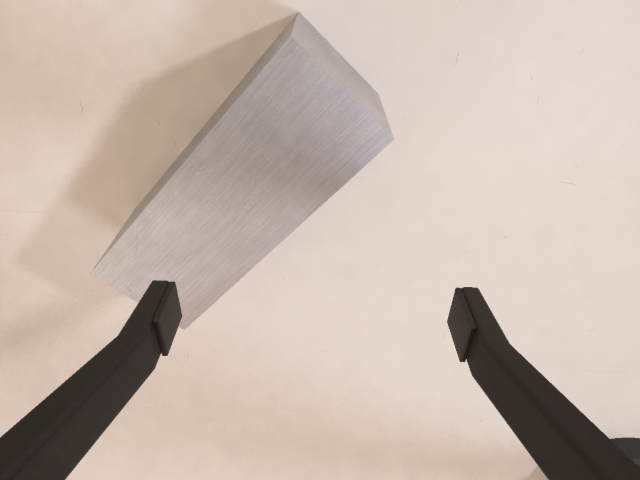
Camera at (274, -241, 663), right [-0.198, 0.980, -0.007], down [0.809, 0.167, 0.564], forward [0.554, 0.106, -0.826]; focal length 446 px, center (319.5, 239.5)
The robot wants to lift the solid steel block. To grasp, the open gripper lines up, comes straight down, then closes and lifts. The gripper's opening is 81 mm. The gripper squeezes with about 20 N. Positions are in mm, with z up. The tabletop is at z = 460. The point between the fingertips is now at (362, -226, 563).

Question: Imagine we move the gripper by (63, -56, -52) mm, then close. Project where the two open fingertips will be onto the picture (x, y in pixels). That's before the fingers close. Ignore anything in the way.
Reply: (84, 303) and (260, 307)

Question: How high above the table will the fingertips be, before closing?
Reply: 51 mm

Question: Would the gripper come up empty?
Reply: Yes
